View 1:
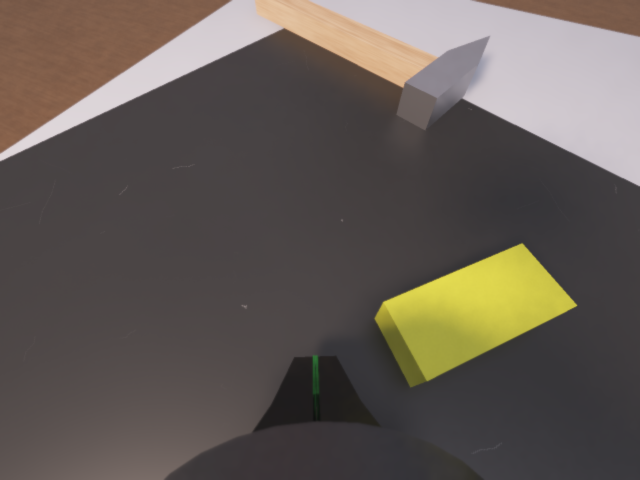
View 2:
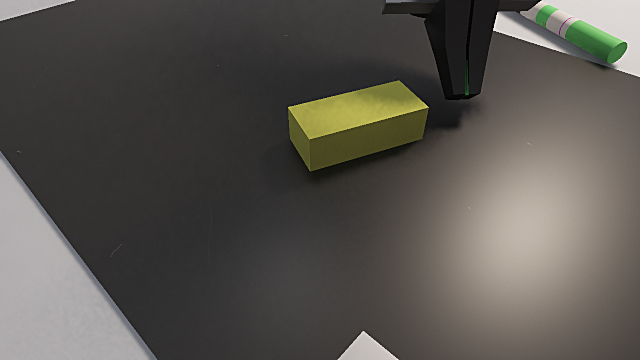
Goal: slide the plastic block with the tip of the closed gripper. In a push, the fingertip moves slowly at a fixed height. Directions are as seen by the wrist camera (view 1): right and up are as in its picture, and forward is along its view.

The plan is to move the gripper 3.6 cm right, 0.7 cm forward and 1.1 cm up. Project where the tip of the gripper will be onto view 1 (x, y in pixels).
(404, 337)

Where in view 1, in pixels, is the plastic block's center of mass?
(468, 312)

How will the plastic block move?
It slides along with almost no turn.

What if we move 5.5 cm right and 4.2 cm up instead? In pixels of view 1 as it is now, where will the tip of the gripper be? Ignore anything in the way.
(461, 261)
